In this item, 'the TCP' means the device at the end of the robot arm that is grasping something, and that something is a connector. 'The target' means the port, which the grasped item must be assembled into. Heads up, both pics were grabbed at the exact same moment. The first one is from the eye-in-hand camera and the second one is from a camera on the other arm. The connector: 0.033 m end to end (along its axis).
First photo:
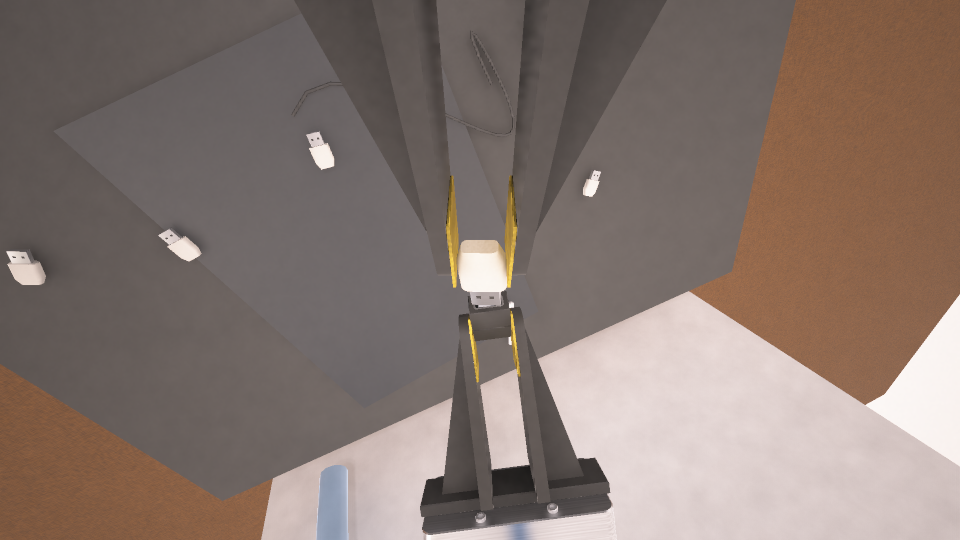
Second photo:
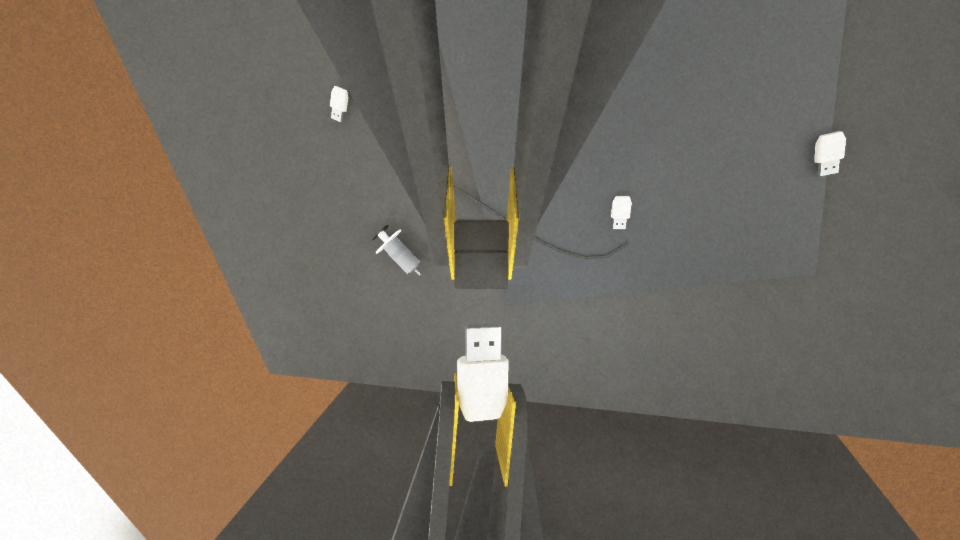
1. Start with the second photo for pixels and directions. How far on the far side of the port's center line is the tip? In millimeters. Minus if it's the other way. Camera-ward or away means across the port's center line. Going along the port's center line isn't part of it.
-8.9

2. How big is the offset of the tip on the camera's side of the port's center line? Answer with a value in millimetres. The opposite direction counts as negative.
8.9
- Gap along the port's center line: 12.4 mm
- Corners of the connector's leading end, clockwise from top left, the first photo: [472, 296], [501, 296], [500, 305], [471, 304]

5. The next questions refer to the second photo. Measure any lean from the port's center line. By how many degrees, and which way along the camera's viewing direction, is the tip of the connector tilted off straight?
4.1° away from the camera

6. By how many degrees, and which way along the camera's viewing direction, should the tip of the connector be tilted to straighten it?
4.1° toward the camera
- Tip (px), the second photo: [483, 325]
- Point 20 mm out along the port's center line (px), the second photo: [481, 336]
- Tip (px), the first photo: [486, 300]
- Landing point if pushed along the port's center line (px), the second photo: [483, 291]

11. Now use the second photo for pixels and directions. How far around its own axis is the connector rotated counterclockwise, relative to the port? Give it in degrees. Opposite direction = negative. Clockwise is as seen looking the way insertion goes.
-10.5
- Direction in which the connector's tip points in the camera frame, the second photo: [0.00, -0.99, -0.13]
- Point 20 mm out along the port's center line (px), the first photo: [484, 273]
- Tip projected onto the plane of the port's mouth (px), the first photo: [489, 317]
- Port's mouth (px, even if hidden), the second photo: [481, 285]
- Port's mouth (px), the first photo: [488, 302]
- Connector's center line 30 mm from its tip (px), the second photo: [482, 406]
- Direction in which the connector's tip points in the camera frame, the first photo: [0.09, 0.62, 0.78]
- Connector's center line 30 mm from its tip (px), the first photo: [480, 252]
